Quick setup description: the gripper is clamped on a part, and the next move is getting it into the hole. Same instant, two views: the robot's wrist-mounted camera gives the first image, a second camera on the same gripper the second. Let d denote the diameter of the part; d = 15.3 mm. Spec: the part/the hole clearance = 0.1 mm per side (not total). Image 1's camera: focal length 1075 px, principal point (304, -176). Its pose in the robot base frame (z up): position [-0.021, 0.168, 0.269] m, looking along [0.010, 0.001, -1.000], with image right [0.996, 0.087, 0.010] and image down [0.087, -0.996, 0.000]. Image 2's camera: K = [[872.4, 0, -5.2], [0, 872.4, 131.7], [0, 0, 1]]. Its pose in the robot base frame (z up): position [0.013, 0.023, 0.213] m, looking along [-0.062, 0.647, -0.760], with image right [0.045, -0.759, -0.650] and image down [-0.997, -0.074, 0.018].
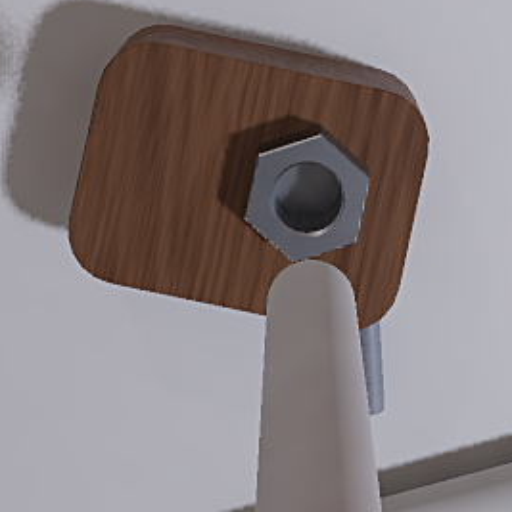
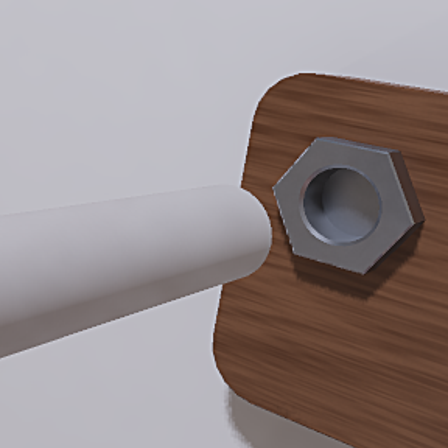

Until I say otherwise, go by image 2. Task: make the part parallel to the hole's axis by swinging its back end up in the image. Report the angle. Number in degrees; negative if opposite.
0

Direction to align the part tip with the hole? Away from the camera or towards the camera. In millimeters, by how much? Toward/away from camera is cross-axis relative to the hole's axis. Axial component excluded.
0.0 mm
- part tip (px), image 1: (311, 303)
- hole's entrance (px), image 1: (307, 199)
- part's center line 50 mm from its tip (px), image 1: (317, 478)
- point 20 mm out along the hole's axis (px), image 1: (308, 233)
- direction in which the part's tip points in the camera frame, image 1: [-0.01, 0.00, 1.00]
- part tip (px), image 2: (226, 231)
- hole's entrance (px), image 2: (339, 205)
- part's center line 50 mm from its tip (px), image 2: (36, 276)
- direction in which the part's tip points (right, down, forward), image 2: [0.65, -0.02, 0.76]
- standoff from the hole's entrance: 52.1 mm
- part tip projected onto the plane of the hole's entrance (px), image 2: (339, 205)
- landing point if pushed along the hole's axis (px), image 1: (307, 199)
